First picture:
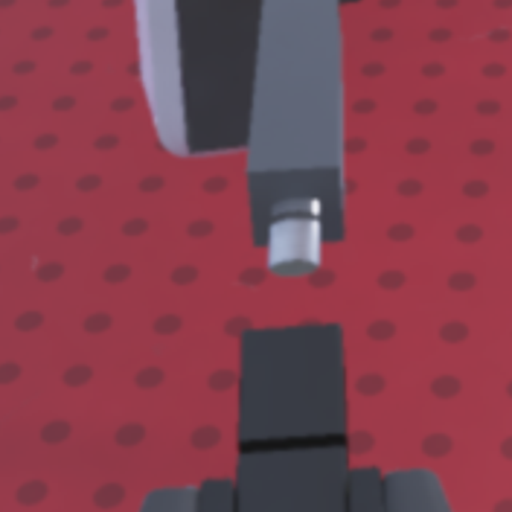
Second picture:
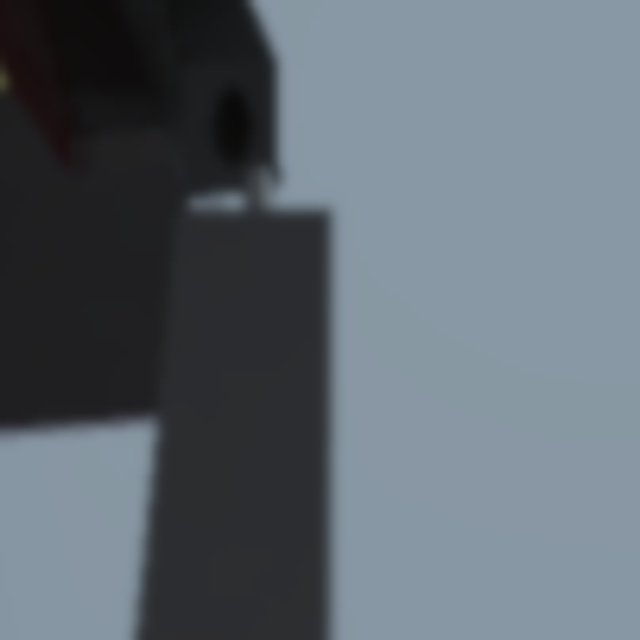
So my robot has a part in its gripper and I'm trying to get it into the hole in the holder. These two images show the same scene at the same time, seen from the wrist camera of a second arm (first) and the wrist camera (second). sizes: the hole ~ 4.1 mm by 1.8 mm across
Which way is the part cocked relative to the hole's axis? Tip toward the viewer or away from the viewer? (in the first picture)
Toward
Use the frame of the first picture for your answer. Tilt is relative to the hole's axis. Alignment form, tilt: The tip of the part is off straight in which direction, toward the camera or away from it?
The tip is off straight by 10° toward the camera.
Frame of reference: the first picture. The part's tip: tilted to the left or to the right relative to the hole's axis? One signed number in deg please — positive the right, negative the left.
-1
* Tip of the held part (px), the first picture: (293, 267)
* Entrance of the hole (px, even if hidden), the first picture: (293, 351)
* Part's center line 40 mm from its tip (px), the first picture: (302, 49)
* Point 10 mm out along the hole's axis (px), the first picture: (293, 256)
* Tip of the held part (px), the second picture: (260, 201)
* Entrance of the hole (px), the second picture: (232, 128)
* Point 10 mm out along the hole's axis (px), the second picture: (264, 212)
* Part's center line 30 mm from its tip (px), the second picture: (244, 514)
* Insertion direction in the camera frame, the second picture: [-0.24, -0.36, 0.90]
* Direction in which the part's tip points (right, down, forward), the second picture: [-0.07, -0.35, 0.93]
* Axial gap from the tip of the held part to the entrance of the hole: 9 mm
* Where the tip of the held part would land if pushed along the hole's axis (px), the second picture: (232, 127)
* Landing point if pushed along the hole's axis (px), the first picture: (294, 351)
